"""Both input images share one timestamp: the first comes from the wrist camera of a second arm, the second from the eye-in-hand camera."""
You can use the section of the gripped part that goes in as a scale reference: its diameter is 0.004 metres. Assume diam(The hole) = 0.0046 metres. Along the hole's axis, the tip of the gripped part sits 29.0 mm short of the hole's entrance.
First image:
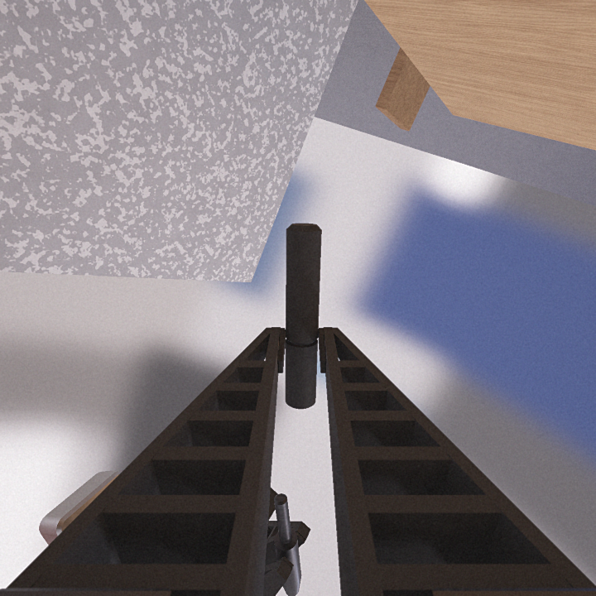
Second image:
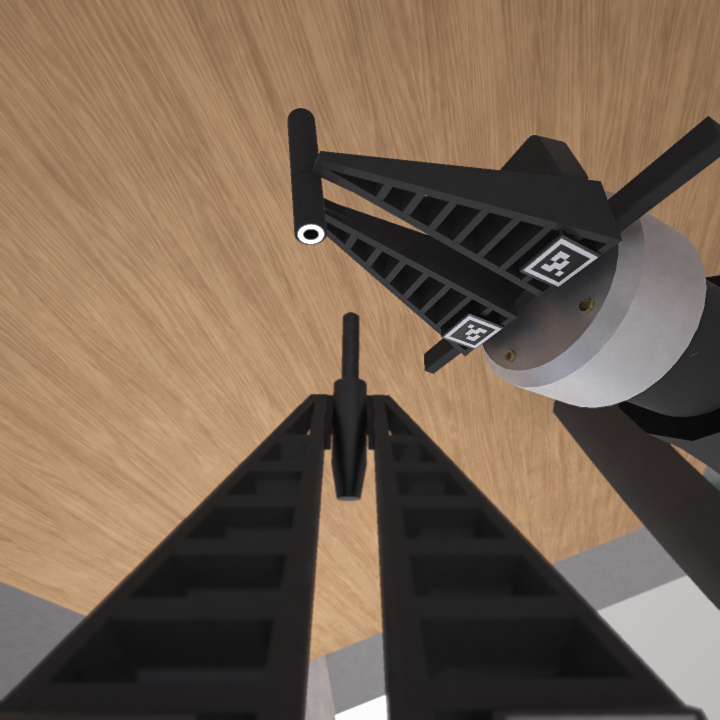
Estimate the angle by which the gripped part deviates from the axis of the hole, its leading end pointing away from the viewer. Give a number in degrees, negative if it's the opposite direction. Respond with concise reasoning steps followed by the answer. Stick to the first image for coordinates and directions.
Leading end at [280, 497]
30 mm back along its center line: [289, 564]
If it were straight, that would be at [280, 572]
The difference has a component of 7.4 px away from the viewer
At about 3.01 px/mm, that's 7.4 / 3.01 = 2.5 mm
Its tail end leans asin(2.5 / 30) = 5° that way, so its leading end points toward the viewer
Answer: -5

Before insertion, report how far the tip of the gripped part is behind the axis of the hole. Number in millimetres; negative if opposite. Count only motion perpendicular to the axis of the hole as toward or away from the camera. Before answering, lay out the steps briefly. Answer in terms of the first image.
The first image: leading end at [280, 497], hole at [300, 401]
The second image: leading end at [351, 315], hole at [310, 234]
Let g be the gap along the axis, d the offset away from the first image's camera, and s the offset to the right in the first image
s ≈ -5.5 mm
In the first image it looks 27.8 mm out along the axis: 0.85 g - 0.53 d - 0.02 s = 27.8
In the second image it looks 7.9 mm across the axis (right is positive): -0.9 d - 0.44 s = 7.9
Solving: g = 28.8 mm, d = -6.1 mm
Answer: -6.1
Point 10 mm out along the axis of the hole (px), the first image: [299, 430]
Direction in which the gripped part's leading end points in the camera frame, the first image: [-0.07, -0.92, -0.38]
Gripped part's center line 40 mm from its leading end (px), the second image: [348, 484]
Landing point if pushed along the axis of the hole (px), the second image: [339, 226]
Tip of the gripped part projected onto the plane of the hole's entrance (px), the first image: [280, 413]
